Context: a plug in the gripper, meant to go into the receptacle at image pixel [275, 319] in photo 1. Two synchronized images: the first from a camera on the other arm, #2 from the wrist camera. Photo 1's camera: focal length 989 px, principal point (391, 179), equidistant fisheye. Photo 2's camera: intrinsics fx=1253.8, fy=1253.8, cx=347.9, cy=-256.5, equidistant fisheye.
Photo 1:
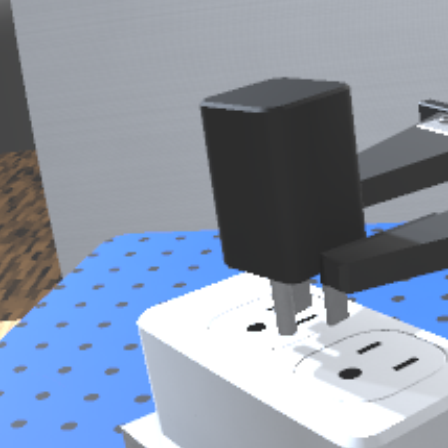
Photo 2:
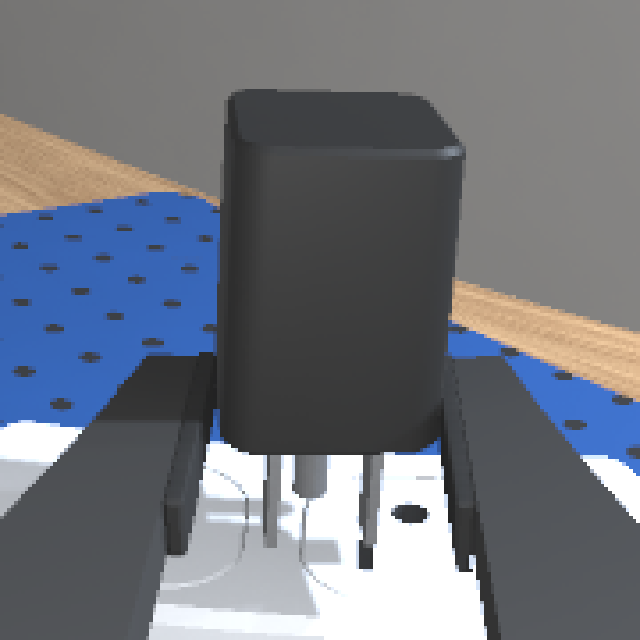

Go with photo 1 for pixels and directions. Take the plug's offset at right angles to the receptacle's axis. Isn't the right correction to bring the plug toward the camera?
No
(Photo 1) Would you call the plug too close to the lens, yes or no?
Yes
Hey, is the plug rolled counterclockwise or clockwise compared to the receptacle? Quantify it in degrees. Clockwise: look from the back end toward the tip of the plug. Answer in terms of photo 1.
8° counterclockwise
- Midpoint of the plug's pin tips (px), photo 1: (305, 324)
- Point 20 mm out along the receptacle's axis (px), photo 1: (264, 246)
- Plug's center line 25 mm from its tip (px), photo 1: (291, 228)
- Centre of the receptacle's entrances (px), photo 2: (412, 536)
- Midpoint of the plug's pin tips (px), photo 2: (313, 515)
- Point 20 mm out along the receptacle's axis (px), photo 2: (424, 414)
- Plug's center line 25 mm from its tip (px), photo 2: (324, 357)
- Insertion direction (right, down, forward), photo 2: [-0.06, 1.00, -0.02]
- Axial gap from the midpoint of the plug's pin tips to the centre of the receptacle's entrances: 3 mm
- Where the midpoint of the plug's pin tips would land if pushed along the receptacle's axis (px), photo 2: (312, 531)
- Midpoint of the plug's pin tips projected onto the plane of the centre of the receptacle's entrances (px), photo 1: (306, 334)
